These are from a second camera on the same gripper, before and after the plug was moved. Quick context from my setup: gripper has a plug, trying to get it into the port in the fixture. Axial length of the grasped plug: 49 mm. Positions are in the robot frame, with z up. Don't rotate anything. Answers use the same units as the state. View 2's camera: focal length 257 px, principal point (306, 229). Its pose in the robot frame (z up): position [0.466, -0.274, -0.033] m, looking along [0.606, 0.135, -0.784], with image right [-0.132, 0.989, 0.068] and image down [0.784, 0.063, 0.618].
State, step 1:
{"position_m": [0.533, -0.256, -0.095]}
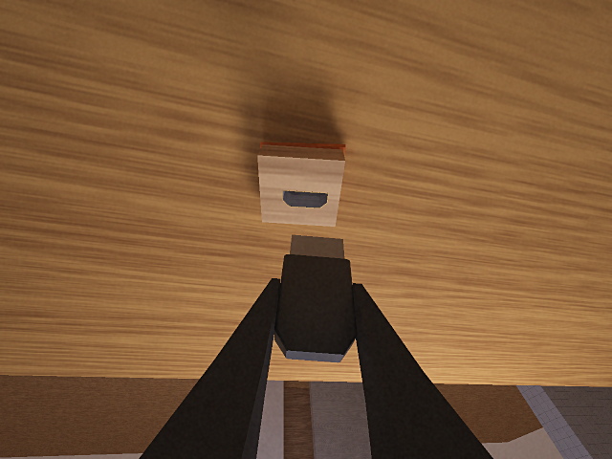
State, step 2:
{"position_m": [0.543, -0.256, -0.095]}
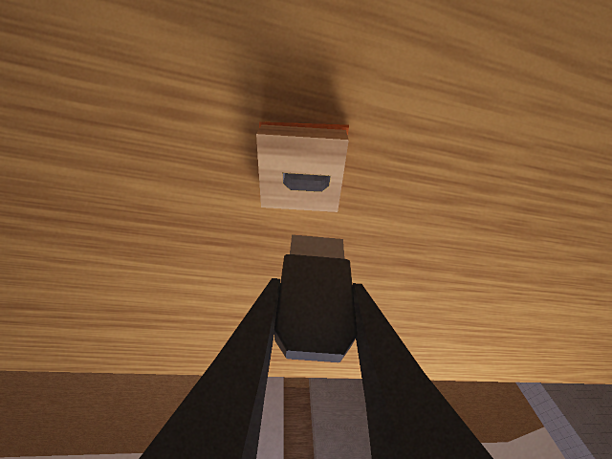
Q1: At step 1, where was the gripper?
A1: [0.533, -0.256, -0.095]
